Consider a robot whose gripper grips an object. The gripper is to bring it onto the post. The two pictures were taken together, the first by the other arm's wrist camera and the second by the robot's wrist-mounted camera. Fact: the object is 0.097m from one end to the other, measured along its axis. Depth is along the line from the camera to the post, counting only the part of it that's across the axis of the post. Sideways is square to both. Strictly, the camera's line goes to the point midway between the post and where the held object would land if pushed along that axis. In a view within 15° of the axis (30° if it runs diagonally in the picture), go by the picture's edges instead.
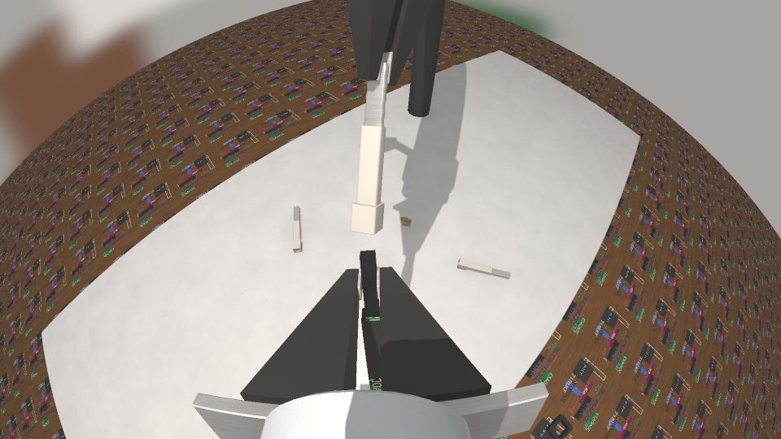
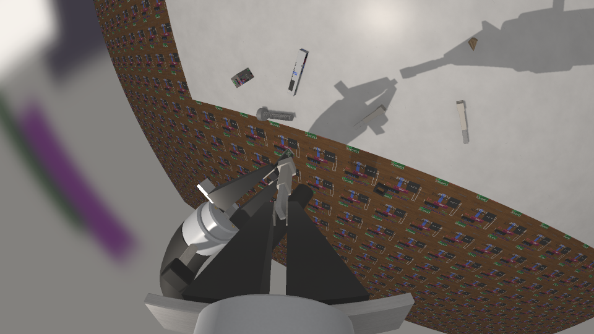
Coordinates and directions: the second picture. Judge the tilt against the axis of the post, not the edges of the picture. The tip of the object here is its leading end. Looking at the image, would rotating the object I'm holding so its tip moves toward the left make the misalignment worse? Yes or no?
Yes
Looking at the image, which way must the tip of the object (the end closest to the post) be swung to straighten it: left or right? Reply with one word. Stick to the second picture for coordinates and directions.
right
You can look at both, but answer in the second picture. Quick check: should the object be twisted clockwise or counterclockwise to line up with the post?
counterclockwise
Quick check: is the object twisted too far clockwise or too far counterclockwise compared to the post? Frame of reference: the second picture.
clockwise
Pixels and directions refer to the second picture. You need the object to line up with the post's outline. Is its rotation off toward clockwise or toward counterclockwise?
It's off toward clockwise.
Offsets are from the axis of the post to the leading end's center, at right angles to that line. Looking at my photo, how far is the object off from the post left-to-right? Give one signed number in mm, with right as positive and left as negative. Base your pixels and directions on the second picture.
+6 mm
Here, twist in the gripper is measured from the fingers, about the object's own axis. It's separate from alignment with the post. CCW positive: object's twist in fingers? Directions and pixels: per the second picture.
+19°
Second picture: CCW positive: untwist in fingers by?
-19°
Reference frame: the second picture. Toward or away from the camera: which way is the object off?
Toward the camera
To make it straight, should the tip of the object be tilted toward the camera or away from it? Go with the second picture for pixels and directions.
The tip should be tilted 2° away from the camera.
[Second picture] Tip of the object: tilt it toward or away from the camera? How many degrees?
Away, 2°
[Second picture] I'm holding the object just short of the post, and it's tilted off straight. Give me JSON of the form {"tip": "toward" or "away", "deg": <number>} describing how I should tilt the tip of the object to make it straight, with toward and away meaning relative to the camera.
{"tip": "away", "deg": 2}
